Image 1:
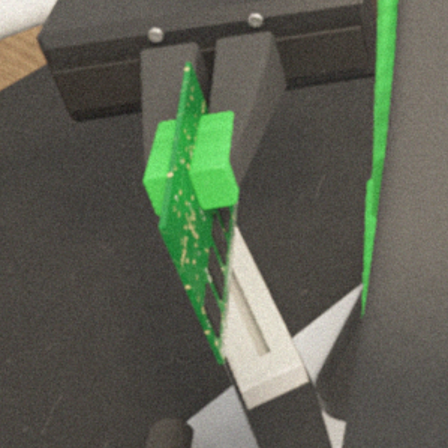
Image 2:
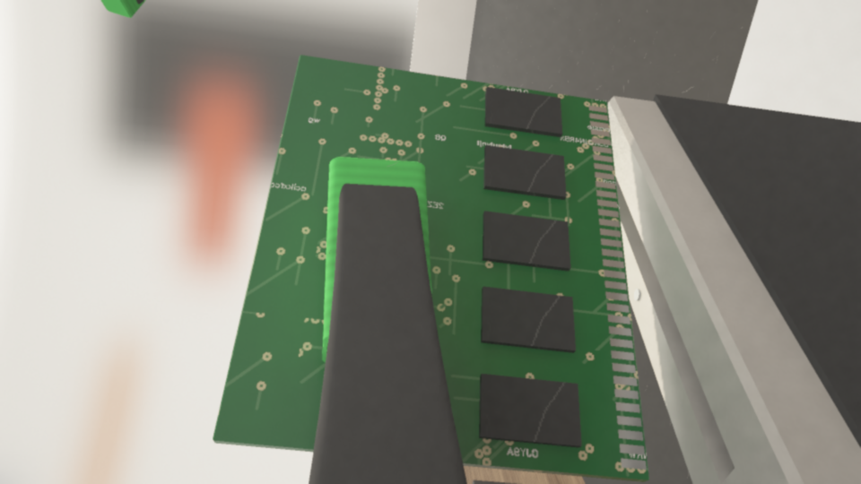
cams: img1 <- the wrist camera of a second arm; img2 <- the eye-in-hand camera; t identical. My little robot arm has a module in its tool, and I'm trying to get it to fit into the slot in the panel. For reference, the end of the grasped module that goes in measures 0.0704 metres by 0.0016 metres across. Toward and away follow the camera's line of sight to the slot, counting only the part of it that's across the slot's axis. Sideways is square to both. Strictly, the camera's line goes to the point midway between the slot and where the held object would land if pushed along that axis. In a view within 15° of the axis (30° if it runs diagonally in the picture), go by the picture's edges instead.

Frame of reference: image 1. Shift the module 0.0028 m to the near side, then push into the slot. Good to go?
No. That move goes the wrong way. Turn the module 21° counterclockwise, as seen from its tail end. Move the module 0.0028 m to the far side. Then push it straight in.
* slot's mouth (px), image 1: (229, 275)
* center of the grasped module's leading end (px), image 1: (229, 273)
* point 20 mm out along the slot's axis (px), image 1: (214, 233)
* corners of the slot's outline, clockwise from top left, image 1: (193, 210), (204, 206), (271, 351), (259, 357)
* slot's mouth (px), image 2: (648, 274)
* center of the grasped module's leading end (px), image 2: (623, 261)
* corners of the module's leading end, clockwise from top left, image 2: (608, 106), (649, 469), (644, 471), (605, 112)
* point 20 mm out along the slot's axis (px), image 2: (530, 261)
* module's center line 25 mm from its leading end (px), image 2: (477, 242)
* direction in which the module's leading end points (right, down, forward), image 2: [0.99, 0.12, 0.10]
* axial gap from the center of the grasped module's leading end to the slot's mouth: 0.0036 m
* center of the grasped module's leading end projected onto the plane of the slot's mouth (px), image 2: (644, 263)
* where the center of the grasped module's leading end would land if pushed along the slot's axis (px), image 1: (232, 281)
